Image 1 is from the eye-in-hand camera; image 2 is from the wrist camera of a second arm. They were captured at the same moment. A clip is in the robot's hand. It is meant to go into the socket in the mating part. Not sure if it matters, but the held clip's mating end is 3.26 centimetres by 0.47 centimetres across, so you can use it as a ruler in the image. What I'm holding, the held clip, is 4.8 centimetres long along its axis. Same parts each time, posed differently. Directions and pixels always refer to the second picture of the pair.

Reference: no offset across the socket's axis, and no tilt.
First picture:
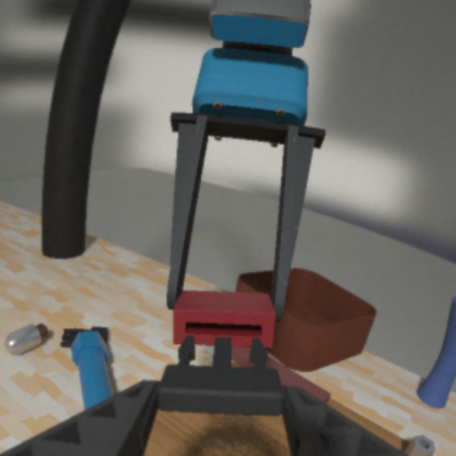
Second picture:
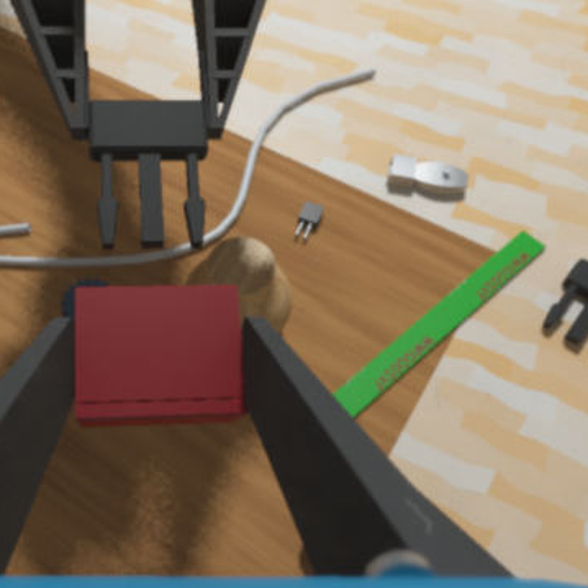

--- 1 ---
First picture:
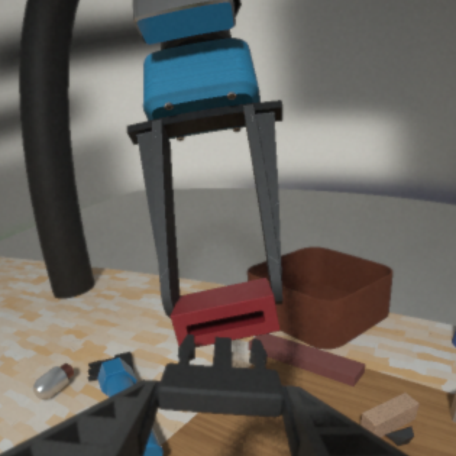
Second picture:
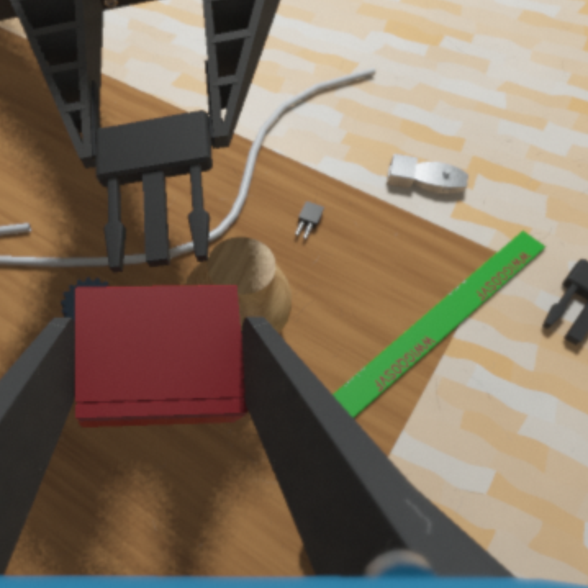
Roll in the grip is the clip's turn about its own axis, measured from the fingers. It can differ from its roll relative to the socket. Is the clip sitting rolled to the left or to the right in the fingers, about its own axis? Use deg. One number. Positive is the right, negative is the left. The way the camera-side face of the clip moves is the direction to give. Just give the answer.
-2
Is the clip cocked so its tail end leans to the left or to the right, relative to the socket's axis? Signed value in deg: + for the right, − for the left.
0
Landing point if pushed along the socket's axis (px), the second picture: (159, 299)

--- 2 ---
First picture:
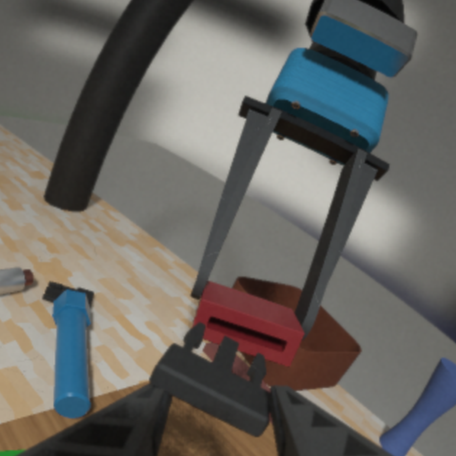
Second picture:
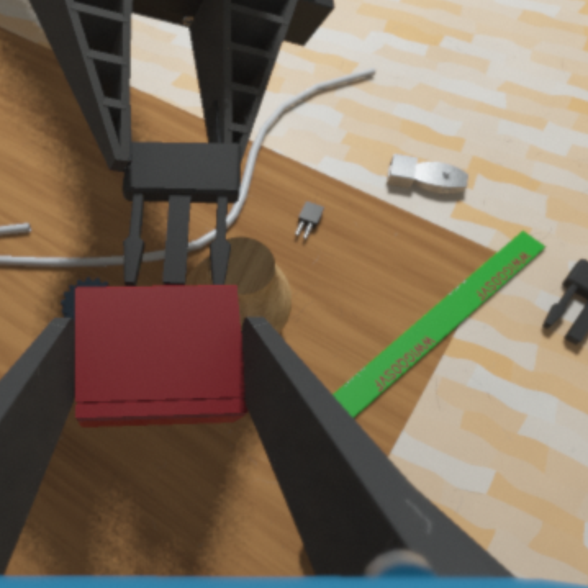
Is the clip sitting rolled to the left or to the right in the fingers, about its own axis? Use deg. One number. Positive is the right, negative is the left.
-24
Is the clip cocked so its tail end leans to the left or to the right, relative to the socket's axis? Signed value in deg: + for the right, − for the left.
7
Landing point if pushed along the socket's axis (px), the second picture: (174, 300)

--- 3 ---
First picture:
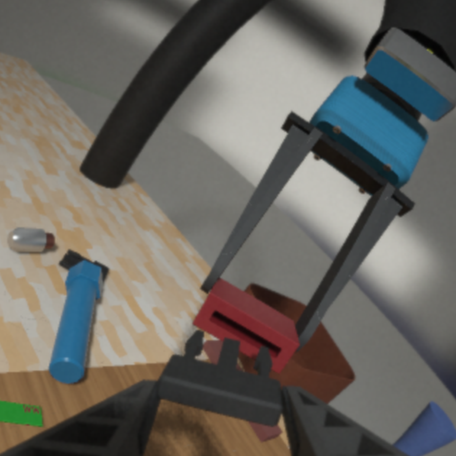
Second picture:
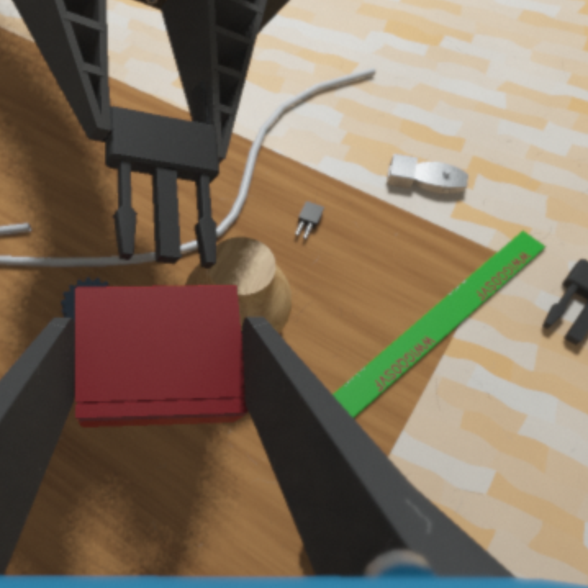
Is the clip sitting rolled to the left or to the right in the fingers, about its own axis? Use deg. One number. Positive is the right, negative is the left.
-11
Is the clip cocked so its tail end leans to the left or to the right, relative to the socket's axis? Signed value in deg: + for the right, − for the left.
0
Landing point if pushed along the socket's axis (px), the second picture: (170, 298)

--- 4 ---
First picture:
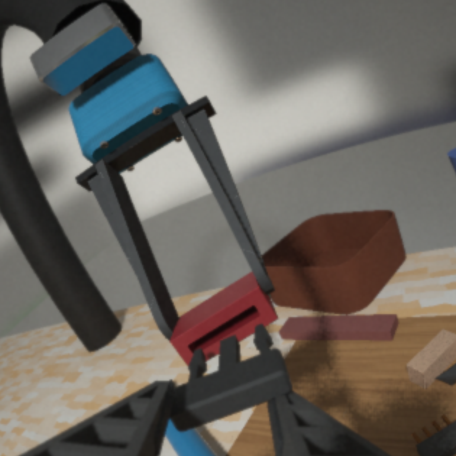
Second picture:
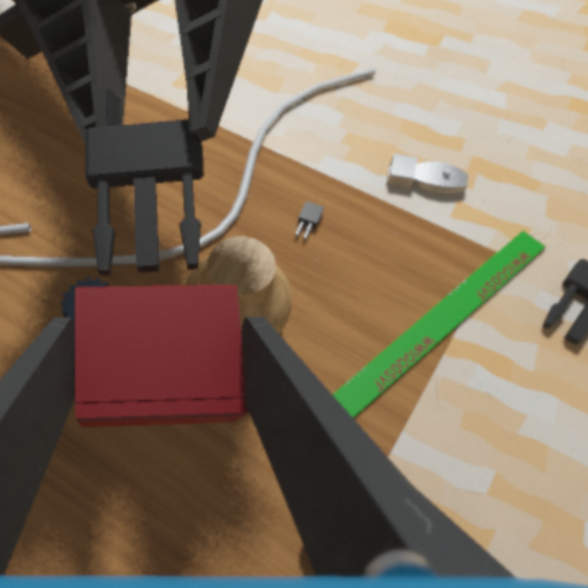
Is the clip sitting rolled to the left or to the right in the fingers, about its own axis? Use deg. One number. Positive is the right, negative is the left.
26
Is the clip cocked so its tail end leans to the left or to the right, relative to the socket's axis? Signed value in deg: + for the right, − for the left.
0
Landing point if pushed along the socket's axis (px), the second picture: (149, 298)

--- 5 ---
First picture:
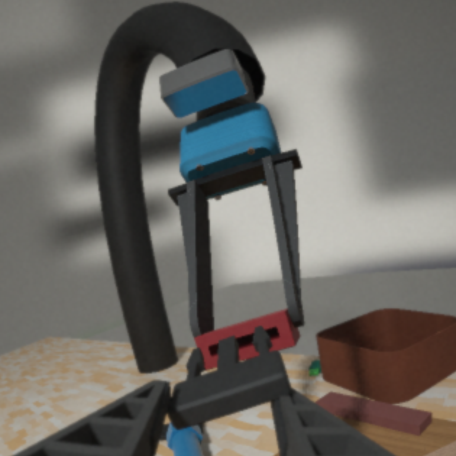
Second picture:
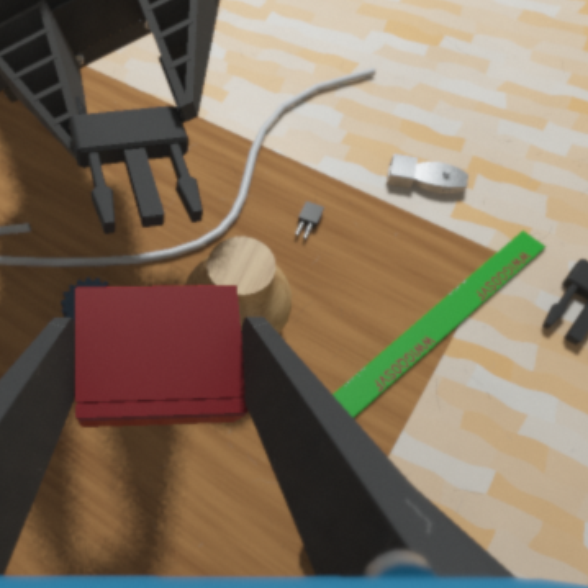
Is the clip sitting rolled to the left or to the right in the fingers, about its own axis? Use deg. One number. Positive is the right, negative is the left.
23
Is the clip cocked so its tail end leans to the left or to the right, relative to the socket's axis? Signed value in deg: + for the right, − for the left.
-10
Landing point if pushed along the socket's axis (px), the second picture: (157, 291)
